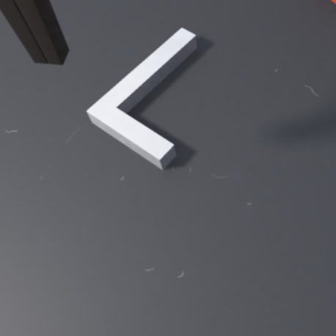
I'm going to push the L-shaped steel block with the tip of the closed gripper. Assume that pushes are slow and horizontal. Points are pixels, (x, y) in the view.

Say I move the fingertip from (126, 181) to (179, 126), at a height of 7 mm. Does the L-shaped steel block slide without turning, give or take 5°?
No
